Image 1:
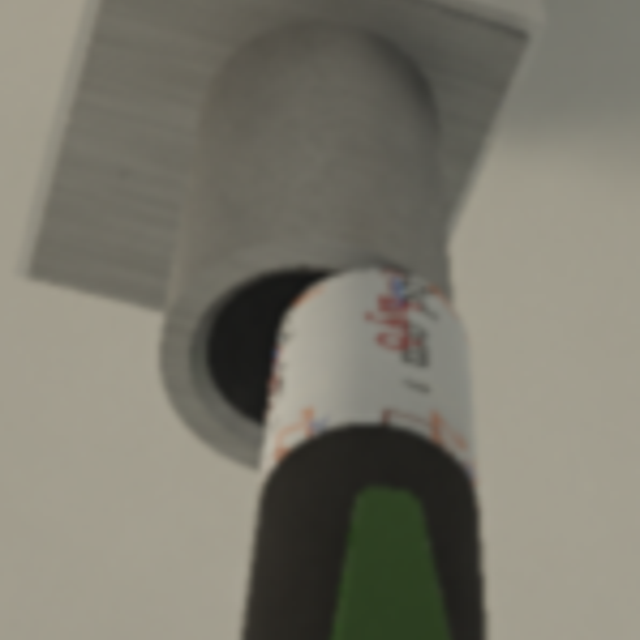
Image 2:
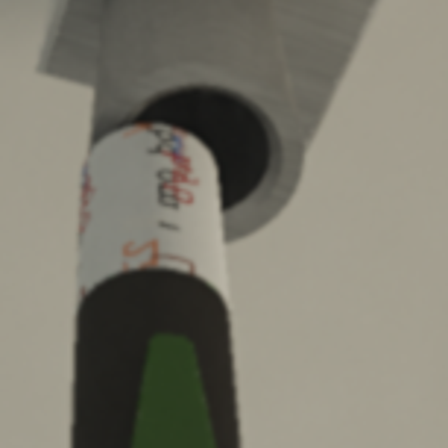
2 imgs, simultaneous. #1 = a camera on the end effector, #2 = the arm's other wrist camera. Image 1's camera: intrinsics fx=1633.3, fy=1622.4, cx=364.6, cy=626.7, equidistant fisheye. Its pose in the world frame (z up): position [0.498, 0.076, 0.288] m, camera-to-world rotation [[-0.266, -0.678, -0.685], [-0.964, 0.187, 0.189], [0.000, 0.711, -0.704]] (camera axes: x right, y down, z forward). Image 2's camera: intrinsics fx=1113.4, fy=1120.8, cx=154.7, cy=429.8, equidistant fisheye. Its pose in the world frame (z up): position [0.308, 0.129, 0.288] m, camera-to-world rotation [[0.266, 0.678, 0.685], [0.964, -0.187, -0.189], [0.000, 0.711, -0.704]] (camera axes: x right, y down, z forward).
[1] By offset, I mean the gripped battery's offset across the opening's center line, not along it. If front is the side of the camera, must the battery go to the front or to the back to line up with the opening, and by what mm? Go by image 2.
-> To the front, 2 mm.
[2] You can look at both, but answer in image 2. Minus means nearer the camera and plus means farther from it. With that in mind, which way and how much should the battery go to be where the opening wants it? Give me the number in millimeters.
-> -2 mm
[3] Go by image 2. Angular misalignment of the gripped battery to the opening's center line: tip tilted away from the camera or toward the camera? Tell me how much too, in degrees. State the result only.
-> toward, 6°
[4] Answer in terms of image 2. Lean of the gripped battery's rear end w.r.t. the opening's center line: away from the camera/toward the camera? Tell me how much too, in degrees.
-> away, 6°
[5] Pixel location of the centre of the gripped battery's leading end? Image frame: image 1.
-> x=374, y=352
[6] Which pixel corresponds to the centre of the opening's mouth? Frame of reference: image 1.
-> x=307, y=365
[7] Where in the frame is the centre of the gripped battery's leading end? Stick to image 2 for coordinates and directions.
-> x=148, y=178
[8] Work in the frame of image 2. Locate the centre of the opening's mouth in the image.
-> x=196, y=160
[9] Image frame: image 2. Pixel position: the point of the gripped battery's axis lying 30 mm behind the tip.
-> x=152, y=317
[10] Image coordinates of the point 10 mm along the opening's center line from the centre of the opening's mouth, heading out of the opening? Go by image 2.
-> x=198, y=196
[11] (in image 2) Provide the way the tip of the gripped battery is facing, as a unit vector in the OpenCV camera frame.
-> [-0.02, -0.78, 0.63]
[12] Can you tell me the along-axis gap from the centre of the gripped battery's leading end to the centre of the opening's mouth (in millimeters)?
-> 1 mm
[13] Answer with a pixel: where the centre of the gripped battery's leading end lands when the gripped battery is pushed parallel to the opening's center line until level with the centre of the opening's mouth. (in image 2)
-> x=148, y=174
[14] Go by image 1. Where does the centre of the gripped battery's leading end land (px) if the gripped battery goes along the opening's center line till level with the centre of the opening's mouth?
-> x=374, y=346
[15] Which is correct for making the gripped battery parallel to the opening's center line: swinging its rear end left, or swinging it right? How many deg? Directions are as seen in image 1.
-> right, 1°
